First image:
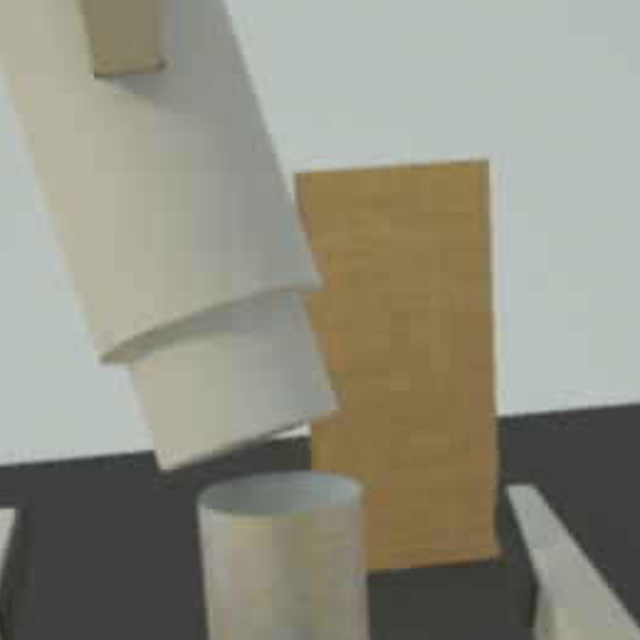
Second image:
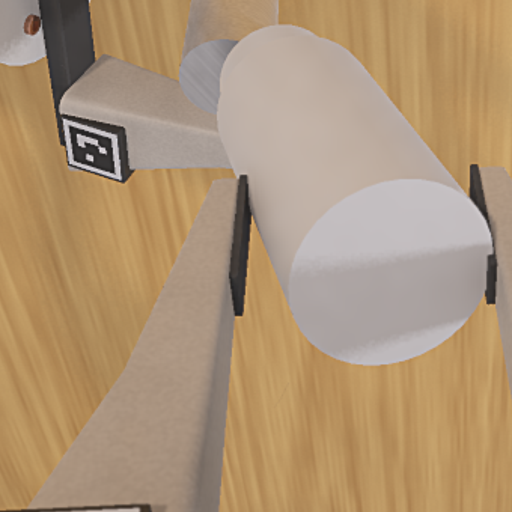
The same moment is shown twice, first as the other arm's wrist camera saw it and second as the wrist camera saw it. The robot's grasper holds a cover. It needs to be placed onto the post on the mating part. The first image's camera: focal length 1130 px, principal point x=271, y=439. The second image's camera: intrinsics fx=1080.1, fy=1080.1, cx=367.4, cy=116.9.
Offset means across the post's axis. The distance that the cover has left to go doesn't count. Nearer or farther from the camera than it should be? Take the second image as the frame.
nearer
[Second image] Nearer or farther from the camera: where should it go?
farther
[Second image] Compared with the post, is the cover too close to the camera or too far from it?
Too close
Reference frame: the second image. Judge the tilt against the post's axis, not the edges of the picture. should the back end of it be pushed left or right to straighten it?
left
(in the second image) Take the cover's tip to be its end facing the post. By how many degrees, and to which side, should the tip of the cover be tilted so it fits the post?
12.7° to the right
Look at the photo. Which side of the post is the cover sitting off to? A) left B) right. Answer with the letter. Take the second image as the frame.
B
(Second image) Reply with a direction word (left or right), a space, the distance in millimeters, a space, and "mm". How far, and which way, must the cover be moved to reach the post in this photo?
left 10.3 mm
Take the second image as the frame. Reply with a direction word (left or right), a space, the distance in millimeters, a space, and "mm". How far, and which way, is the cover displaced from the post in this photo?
right 10.3 mm
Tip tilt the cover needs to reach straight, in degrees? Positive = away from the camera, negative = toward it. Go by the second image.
-15.9°
